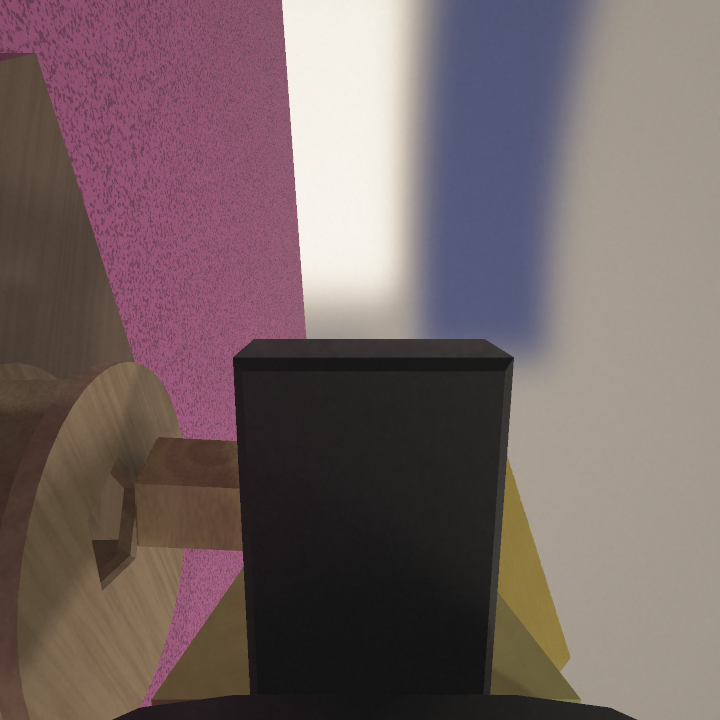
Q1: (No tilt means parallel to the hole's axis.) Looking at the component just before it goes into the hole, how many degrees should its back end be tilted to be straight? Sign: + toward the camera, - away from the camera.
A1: +2.3°

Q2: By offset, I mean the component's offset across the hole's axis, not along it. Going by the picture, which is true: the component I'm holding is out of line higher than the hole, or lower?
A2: higher

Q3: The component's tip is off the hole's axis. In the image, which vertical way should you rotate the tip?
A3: Down

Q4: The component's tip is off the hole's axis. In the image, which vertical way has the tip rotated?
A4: Up

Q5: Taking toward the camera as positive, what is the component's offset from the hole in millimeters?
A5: -5.7 mm
